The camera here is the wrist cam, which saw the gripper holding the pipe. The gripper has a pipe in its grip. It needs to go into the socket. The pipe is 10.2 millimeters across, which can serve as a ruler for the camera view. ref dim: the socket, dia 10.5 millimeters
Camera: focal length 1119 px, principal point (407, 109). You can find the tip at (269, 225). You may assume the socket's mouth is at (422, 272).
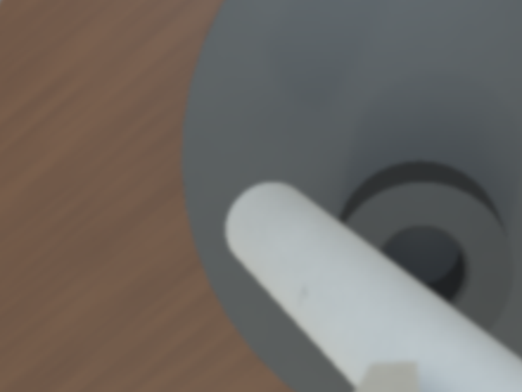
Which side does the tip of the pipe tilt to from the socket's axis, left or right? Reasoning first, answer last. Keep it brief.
Tip at (269, 225)
30 mm back along its center line: (365, 312)
If it were straight, that would be at (234, 317)
The difference has a component of 128.2 px right
At about 11.11 px/mm, that's 128.2 / 11.11 = 11.5 mm
Its tail end leans asin(11.5 / 30) = 23° that way, so its tip points left
Final answer: left
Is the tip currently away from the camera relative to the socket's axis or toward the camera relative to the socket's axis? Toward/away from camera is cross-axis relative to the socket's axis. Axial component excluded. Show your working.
Tip at (269, 225), socket at (422, 272)
Gap along the axis ≈ 4.8 mm
Pushed straight in, it lands at (273, 214)
Its miss has a component of 40.2 px toward the camera
Scale that way ≈ 8.02 px/mm
Offset = 40.2 / 8.02 = 5.0 mm
Final answer: toward
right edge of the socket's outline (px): (465, 276)
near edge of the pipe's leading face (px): (273, 182)
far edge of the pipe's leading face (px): (265, 268)
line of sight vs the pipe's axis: 23 degrees
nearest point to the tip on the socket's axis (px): (423, 284)
